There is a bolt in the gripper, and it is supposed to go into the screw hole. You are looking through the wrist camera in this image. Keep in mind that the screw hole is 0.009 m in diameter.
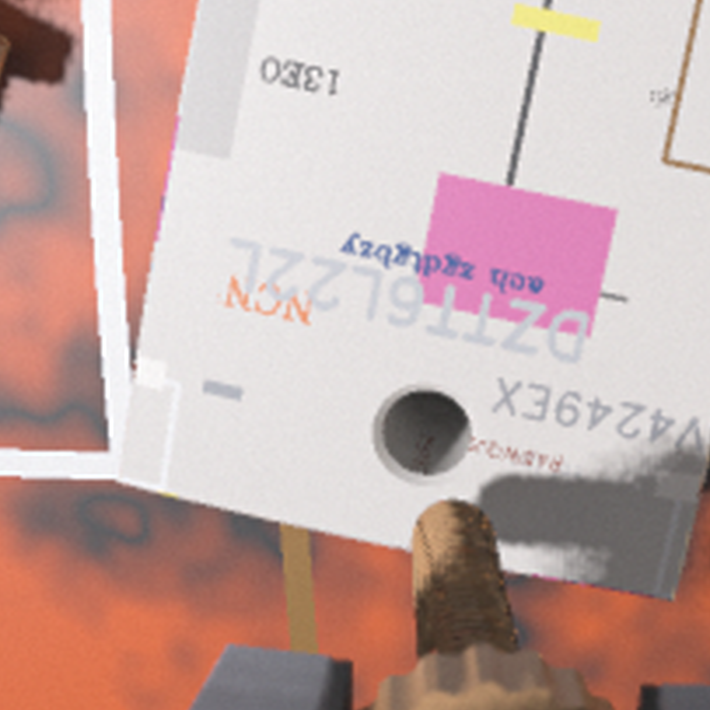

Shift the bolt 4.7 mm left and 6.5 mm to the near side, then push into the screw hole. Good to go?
No. Swing the bolt's rear end 6° left and 2° to the far side, pivoting on its tip. Then make that move, and guide it straight in.
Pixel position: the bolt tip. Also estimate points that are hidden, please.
(452, 535)
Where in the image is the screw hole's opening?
(426, 435)
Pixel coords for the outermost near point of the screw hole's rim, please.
(435, 393)
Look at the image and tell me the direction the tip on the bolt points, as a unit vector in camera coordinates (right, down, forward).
[-0.12, -0.05, 0.99]
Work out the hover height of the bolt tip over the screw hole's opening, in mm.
8.6
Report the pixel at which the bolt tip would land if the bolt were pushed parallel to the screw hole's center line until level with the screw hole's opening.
(458, 505)
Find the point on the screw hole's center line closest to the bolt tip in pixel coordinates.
(418, 462)
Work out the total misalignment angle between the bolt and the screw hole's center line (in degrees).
6
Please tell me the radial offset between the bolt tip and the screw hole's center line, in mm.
8.0
